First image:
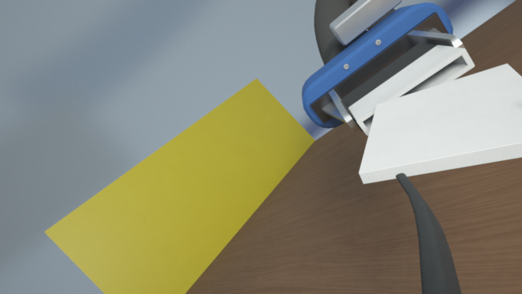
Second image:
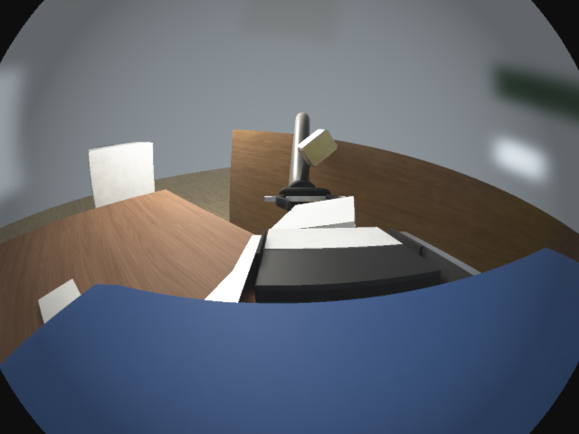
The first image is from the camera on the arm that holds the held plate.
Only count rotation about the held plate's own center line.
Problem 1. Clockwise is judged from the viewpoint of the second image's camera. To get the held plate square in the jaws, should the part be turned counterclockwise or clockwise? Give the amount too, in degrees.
clockwise, 14°
